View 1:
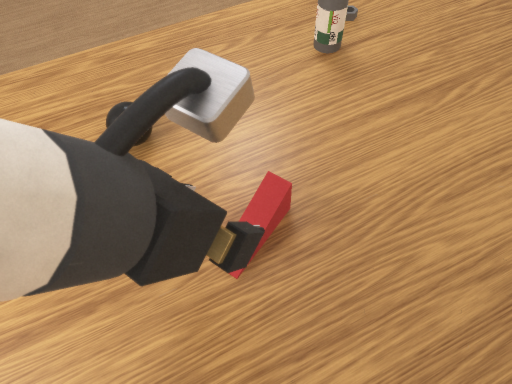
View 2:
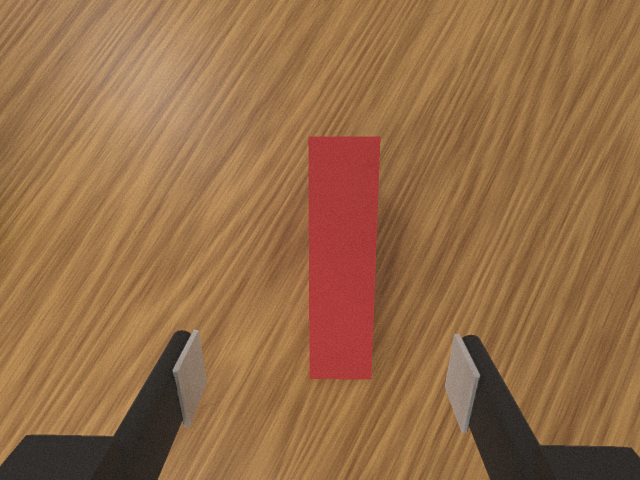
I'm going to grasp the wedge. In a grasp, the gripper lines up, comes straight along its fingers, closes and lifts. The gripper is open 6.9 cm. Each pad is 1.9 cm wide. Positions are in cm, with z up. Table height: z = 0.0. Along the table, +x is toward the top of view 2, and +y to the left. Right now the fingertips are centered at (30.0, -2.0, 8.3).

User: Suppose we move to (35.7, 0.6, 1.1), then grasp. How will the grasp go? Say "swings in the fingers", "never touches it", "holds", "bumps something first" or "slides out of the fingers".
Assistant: bumps something first
